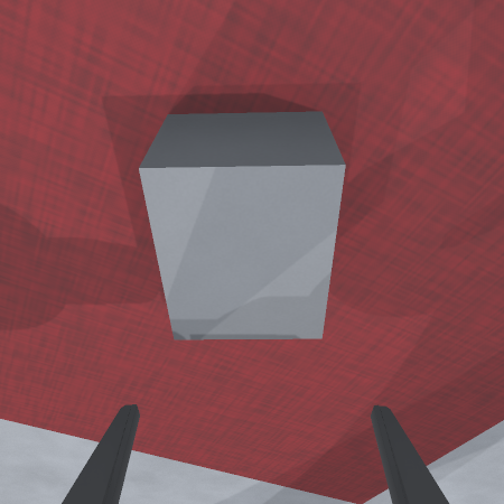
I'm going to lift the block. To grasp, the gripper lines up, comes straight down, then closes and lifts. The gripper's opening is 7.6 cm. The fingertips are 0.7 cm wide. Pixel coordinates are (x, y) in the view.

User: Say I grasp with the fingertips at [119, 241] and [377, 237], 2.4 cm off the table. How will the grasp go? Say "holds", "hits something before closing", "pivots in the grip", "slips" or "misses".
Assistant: holds
